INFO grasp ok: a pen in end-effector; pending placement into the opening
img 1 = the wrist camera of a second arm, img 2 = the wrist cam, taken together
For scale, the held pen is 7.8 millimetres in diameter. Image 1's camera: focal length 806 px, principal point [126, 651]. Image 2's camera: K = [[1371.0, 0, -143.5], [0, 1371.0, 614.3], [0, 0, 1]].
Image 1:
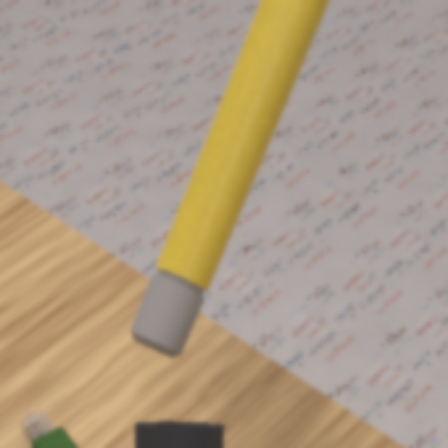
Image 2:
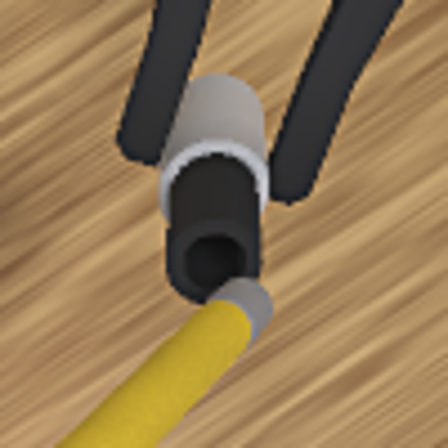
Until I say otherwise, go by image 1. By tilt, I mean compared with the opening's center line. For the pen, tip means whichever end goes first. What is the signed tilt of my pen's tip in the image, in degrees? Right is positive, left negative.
-22°
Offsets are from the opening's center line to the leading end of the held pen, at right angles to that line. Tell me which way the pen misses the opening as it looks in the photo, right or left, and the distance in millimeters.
Left, 4.1 millimeters
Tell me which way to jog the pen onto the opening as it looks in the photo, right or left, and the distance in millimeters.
Right, 4.1 millimeters
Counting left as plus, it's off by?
4.1 mm
